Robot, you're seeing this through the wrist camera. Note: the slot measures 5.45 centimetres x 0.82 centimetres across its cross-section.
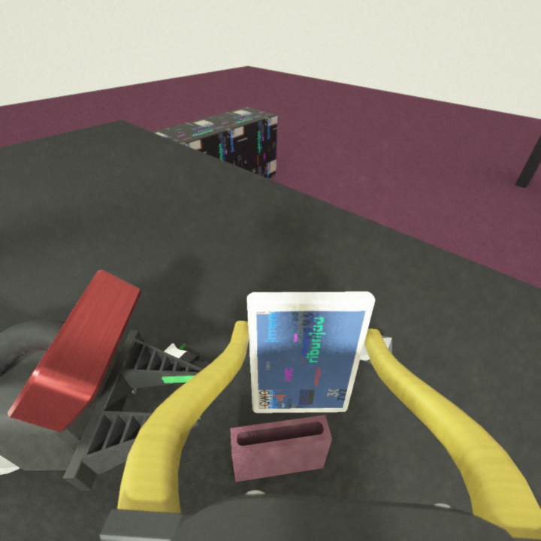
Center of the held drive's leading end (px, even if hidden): (299, 407)
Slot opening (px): (280, 433)
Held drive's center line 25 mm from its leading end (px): (302, 380)
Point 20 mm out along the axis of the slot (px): (281, 417)
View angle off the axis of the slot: 24°
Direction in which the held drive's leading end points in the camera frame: [-0.01, 0.80, 0.60]
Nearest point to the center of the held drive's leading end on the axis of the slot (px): (282, 409)
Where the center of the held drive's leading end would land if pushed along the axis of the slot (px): (296, 431)
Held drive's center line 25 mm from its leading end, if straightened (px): (303, 383)
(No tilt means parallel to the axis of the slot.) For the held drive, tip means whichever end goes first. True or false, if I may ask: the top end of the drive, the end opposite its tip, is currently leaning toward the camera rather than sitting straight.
False
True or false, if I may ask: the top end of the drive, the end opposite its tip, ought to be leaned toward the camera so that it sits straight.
True
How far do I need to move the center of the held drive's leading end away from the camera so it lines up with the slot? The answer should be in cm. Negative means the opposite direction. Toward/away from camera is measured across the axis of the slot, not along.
-0.3
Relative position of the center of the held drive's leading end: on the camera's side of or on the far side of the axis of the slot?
Far side
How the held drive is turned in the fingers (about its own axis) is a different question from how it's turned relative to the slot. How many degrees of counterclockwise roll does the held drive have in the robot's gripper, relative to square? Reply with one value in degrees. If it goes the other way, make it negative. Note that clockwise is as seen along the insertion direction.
+4
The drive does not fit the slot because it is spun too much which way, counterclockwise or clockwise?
clockwise
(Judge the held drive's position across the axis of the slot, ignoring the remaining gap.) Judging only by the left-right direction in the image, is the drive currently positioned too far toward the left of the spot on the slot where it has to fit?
No
